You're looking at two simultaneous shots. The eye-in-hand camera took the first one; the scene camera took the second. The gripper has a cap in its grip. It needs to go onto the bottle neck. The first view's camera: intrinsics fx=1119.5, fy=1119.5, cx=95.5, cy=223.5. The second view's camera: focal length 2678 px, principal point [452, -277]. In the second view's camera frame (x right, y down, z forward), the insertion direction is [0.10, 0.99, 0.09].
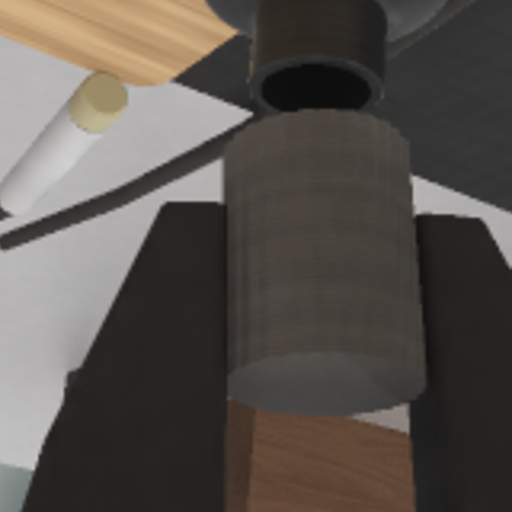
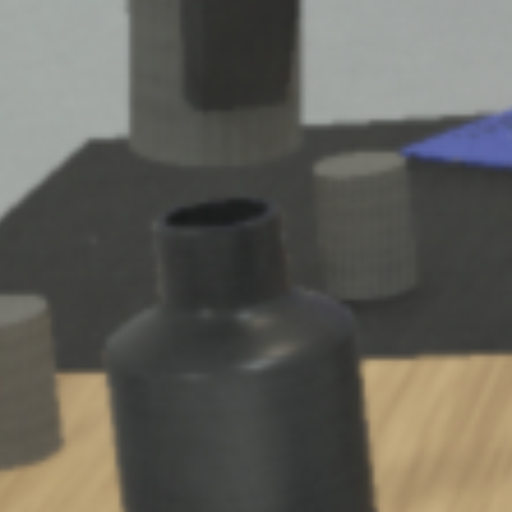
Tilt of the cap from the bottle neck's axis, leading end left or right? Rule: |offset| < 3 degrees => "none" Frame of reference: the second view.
Left
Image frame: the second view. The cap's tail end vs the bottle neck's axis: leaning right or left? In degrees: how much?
Right, 5.5 degrees
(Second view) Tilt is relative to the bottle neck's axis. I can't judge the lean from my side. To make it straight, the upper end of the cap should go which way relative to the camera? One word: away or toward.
away
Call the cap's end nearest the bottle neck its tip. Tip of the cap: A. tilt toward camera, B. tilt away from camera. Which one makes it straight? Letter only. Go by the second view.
A
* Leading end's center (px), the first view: [314, 157]
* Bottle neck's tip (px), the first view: [315, 92]
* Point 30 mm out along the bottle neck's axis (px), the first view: [298, 336]
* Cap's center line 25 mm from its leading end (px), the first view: [322, 365]
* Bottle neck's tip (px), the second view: [217, 213]
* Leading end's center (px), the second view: [216, 141]
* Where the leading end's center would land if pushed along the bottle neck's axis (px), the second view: [224, 213]
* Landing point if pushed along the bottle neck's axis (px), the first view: [318, 88]
